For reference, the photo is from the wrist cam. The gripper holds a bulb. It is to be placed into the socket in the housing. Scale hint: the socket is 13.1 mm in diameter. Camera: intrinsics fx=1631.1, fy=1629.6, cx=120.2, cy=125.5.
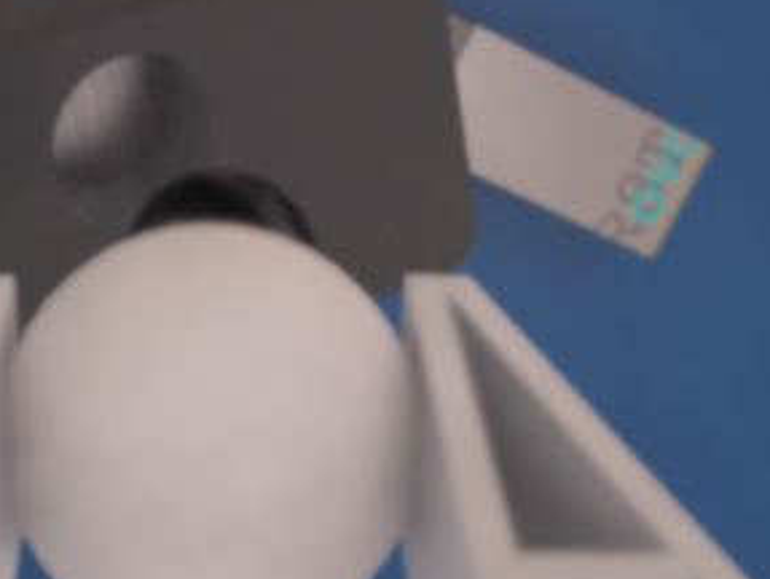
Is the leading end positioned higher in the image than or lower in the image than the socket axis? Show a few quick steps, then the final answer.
Leading end at (220, 256), socket at (143, 144)
Gap along the axis ≈ 15.3 mm
Pushed straight in, it lands at (142, 187)
Its miss has a component of 42.6 px down in the image
Scale that way ≈ 13.7 px/mm
Offset = 42.6 / 13.7 = 3.1 mm
So: lower
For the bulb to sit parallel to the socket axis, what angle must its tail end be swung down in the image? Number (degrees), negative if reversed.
0
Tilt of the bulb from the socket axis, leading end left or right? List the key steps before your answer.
Leading end at (220, 256)
30 mm back along its center line: (205, 486)
If it were straight, that would be at (463, 469)
The difference has a component of 238.2 px left
At about 20.86 px/mm, that's 238.2 / 20.86 = 11.4 mm
Its tail end leans asin(11.4 / 30) = 22° that way, so its leading end points right
So: right
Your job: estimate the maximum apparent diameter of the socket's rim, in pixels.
188
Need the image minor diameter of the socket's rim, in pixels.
170
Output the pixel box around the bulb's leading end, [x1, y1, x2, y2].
[128, 167, 314, 342]
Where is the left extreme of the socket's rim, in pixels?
(52, 152)
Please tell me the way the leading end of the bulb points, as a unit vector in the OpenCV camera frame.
[0.08, -0.26, 0.96]
